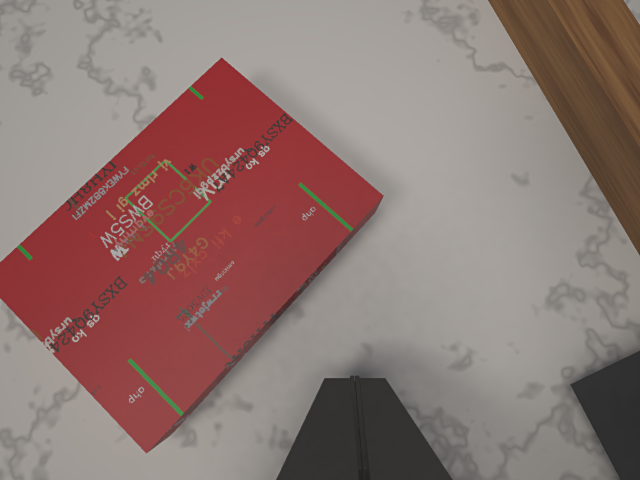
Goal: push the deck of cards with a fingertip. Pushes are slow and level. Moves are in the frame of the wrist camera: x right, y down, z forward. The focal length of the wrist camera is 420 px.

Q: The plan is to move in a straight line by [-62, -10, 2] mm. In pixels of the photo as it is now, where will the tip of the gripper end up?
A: [131, 351]

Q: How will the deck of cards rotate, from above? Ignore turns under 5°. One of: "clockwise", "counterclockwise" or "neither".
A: clockwise
